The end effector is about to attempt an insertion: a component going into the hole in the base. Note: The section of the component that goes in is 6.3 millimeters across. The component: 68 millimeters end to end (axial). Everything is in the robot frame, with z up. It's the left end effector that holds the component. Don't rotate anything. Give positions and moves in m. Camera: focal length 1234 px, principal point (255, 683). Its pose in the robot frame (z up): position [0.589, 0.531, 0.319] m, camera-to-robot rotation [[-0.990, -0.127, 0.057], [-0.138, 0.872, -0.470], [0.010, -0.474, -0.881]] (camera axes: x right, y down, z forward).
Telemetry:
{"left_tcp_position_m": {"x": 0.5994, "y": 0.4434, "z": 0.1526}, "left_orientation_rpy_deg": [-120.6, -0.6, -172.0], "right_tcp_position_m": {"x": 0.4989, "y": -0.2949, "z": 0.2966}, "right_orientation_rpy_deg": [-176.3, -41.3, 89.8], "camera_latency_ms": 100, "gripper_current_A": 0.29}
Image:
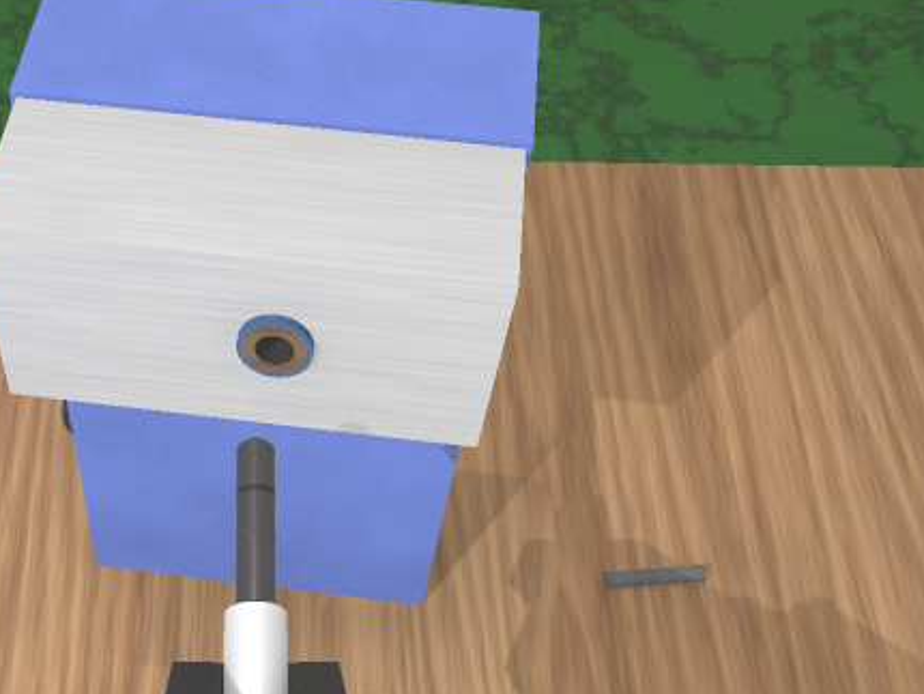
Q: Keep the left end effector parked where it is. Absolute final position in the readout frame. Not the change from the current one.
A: {"x": 0.5994, "y": 0.4434, "z": 0.1526}
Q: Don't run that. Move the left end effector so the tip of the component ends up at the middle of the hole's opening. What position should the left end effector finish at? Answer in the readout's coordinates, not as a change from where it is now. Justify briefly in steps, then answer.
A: Now at {"x": 0.5994, "y": 0.4434, "z": 0.1526}
Move by {"x": 0.0000, "y": -0.0240, "z": -0.0036}
x: 0.5994 + 0.0000 = 0.5994
y: 0.4434 - 0.0240 = 0.4194
z: 0.1526 - 0.0036 = 0.1490
So: {"x": 0.5994, "y": 0.4194, "z": 0.1490}
